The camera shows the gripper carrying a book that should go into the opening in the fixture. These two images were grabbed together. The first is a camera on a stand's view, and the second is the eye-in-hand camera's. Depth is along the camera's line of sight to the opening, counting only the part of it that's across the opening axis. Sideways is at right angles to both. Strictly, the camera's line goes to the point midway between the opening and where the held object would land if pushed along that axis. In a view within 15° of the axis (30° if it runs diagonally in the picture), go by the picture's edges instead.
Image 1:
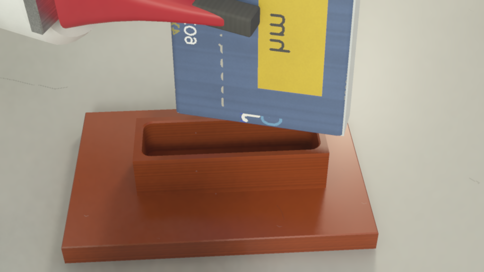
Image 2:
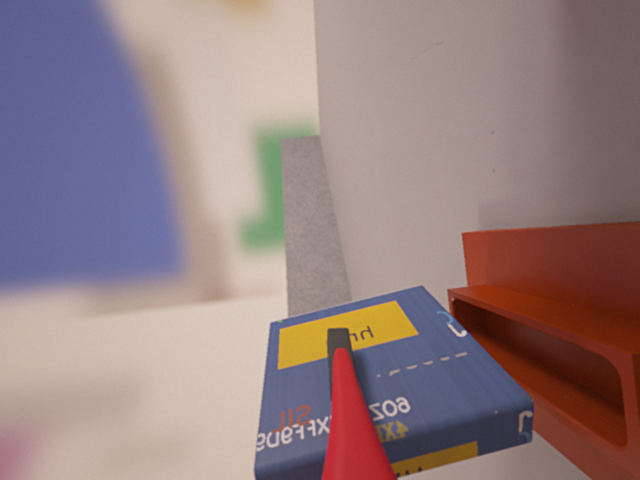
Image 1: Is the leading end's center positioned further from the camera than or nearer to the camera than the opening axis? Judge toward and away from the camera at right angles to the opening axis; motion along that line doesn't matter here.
Further
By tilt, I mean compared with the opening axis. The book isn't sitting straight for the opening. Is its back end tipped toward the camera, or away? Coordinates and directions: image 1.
Away
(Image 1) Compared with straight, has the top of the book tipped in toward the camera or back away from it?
It has tipped 7.0 degrees back away from the camera.
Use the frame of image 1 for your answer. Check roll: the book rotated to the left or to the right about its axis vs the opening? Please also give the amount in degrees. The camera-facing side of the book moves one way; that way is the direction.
Left, 18.9°
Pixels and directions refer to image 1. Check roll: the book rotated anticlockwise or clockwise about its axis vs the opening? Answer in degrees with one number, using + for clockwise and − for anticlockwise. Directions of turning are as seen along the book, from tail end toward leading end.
18.9
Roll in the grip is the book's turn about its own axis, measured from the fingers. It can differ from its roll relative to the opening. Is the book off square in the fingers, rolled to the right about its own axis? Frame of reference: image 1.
Yes
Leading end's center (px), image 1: (262, 113)
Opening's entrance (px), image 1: (230, 135)
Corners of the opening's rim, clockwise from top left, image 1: (143, 122), (313, 115), (320, 148), (140, 155)
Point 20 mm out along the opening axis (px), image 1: (229, 98)
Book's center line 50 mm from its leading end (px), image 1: (263, 4)
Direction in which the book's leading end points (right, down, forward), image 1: [0.01, 0.84, 0.54]
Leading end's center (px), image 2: (461, 342)
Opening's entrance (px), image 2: (506, 347)
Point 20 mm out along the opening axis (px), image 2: (453, 354)
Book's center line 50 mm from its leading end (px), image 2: (346, 372)
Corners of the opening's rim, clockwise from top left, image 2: (450, 296), (616, 362), (626, 457), (455, 340)
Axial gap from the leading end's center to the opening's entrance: 9 mm
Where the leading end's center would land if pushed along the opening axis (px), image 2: (483, 340)
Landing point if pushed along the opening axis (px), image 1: (261, 130)
